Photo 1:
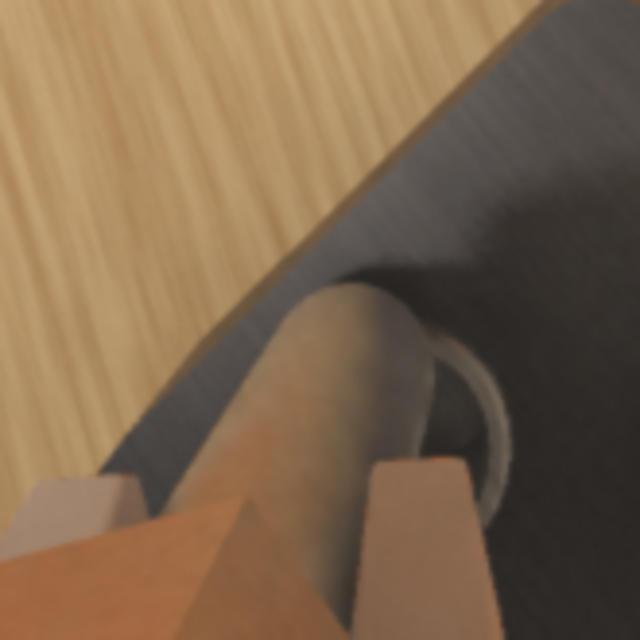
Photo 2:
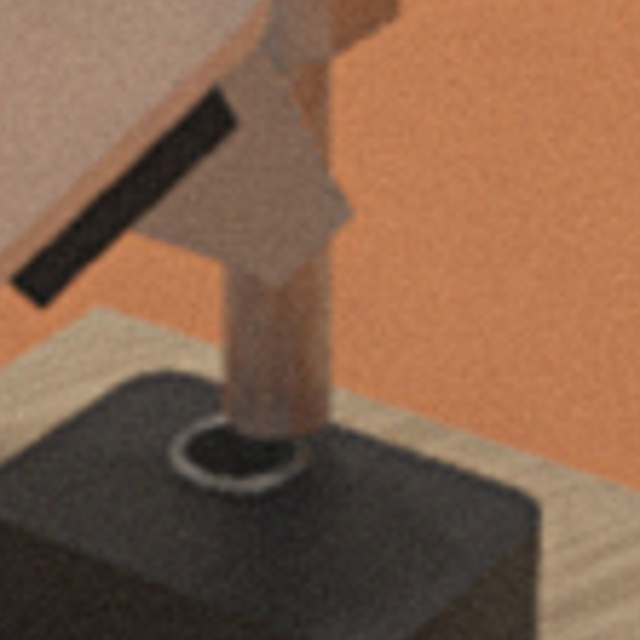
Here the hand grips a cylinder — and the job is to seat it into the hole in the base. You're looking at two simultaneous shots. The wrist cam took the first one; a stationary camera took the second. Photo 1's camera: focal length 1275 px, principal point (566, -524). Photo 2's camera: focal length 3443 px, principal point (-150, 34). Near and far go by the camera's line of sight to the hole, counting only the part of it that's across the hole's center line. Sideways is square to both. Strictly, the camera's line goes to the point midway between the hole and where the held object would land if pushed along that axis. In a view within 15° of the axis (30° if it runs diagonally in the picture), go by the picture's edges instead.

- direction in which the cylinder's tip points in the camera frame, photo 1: [0.00, 0.29, 0.96]
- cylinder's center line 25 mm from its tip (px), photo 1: (261, 581)
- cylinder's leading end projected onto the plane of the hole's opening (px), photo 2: (276, 428)

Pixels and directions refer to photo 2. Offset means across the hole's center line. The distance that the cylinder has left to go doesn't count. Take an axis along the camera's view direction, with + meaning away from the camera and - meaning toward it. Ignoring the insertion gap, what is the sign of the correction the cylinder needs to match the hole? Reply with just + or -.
-
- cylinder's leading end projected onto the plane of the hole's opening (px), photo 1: (353, 369)
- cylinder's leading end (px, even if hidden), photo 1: (350, 376)
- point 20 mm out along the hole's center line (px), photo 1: (351, 626)
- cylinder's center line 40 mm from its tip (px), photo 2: (275, 67)
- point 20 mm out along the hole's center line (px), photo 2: (237, 278)
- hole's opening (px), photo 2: (239, 449)
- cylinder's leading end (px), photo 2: (276, 417)
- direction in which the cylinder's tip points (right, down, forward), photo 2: [0.05, 0.91, 0.41]
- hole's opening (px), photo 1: (401, 452)

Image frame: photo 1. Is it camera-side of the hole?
Yes.

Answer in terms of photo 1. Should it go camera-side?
No.
